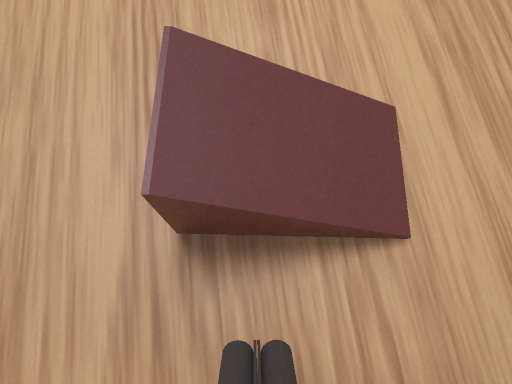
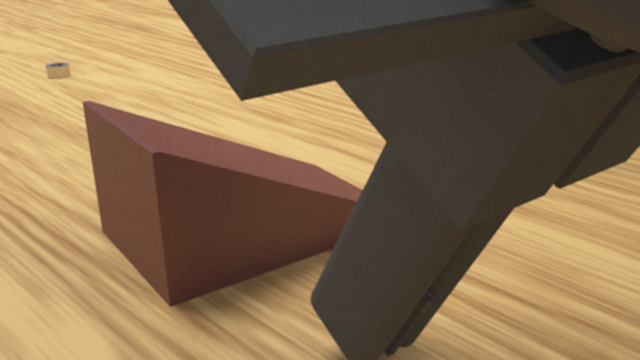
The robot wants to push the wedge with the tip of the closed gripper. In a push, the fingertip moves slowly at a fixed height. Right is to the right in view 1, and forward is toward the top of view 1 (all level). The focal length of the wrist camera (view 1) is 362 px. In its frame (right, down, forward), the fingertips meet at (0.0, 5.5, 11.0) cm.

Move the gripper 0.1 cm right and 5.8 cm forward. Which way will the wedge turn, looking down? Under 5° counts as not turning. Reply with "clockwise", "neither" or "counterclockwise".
neither
